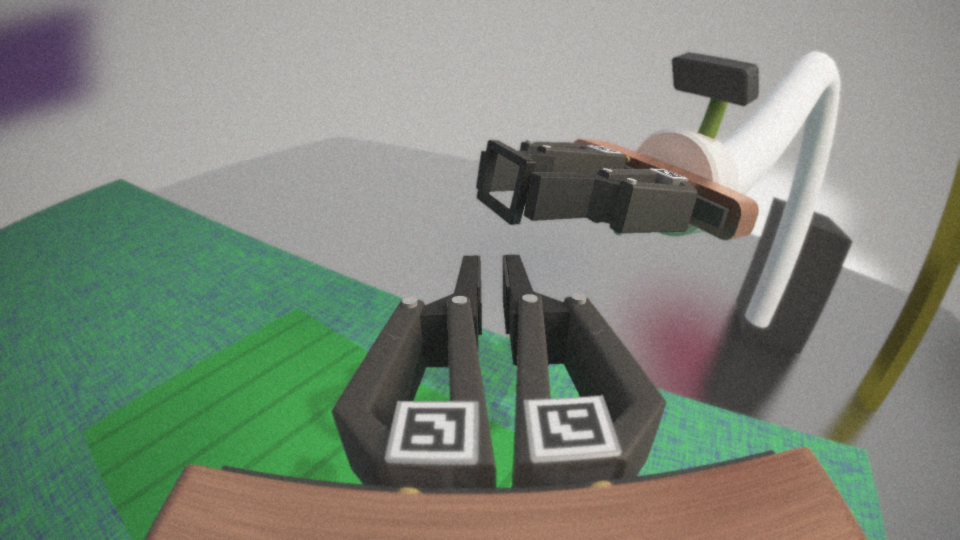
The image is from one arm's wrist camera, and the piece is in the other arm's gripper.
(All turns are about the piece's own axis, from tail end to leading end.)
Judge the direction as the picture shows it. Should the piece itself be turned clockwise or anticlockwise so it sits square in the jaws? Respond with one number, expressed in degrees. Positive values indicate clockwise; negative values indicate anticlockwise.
-5
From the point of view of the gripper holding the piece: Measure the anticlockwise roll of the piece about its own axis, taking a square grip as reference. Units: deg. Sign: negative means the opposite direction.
5
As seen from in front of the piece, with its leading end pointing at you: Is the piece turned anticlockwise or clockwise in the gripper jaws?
clockwise
